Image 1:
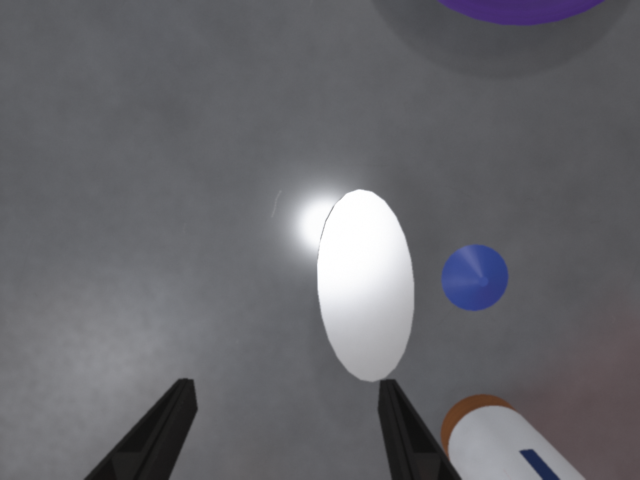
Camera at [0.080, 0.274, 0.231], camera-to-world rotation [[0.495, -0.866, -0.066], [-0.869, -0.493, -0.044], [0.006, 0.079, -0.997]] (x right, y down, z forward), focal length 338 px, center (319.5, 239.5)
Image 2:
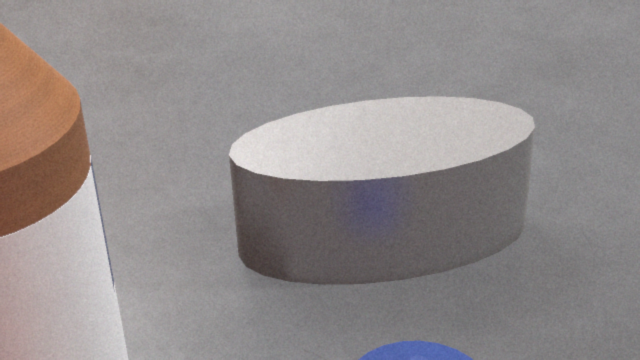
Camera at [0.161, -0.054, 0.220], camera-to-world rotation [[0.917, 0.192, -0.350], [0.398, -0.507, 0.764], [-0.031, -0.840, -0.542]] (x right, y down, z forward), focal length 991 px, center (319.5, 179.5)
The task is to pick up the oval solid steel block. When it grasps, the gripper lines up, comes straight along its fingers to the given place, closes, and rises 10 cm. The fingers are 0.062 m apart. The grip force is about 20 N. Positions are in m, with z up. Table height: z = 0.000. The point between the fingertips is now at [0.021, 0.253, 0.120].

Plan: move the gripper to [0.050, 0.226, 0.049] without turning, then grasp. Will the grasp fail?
Yes

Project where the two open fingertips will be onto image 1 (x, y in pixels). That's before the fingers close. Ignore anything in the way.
[311, 302] and [424, 303]

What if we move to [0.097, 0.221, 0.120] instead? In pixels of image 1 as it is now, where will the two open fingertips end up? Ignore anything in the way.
[389, 245] and [576, 246]

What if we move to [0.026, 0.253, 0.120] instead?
[203, 381] and [385, 382]

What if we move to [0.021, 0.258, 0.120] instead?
[182, 386] and [364, 387]

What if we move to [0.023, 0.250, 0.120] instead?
[206, 394] and [388, 394]

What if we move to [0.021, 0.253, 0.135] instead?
[179, 419] and [387, 420]

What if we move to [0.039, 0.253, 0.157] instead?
[177, 411] and [447, 412]

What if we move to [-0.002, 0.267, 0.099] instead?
[157, 396] and [309, 397]

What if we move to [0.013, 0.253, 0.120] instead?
[185, 413] and [366, 413]
